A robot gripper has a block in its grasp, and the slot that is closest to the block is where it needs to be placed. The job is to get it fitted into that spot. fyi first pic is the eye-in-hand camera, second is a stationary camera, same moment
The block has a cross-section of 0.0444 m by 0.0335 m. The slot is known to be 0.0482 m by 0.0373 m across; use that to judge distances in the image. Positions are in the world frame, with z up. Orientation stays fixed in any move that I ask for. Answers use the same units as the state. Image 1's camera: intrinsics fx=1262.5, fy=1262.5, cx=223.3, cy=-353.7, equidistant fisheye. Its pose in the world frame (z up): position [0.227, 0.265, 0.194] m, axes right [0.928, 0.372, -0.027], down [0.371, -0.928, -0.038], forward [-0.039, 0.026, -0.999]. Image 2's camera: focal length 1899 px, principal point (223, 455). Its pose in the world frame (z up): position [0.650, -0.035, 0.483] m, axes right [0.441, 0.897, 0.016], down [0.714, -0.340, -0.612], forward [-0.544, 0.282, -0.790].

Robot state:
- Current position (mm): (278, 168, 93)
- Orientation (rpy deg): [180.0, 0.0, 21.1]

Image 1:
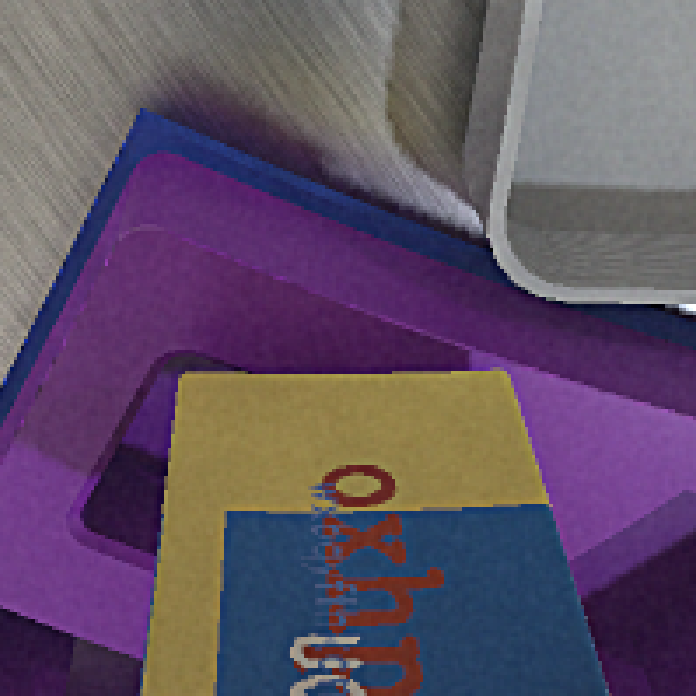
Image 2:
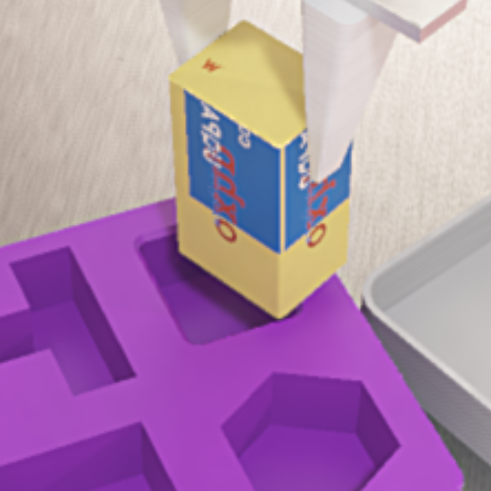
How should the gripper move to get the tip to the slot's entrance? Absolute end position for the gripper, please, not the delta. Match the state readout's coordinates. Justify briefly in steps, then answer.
Now at (278, 168, 93)
Move by (-4, -14, -6)
x: 278 - 4 = 274
y: 168 - 14 = 154
z: 93 - 6 = 87
Final answer: (274, 154, 87)
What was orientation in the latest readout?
[180.0, 0.0, 21.1]
